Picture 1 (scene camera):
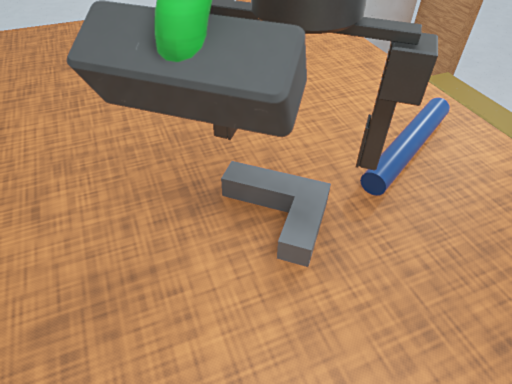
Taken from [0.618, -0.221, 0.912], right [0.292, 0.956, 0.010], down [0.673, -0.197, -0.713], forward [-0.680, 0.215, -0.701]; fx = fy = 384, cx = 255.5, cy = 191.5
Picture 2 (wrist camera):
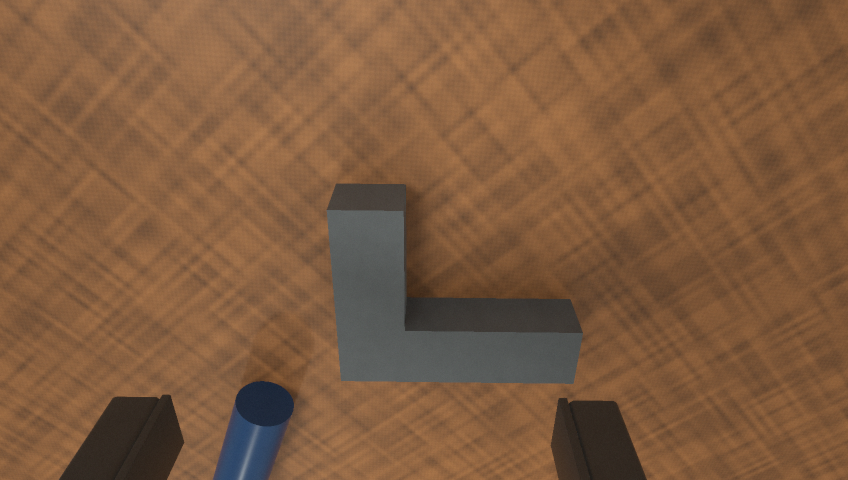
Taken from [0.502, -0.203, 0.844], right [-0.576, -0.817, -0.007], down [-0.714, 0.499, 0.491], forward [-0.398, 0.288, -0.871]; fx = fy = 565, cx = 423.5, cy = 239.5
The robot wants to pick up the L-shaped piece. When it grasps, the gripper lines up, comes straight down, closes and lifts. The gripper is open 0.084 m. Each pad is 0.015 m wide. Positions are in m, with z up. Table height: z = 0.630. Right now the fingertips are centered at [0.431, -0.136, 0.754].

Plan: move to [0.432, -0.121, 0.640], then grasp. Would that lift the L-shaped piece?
Yes
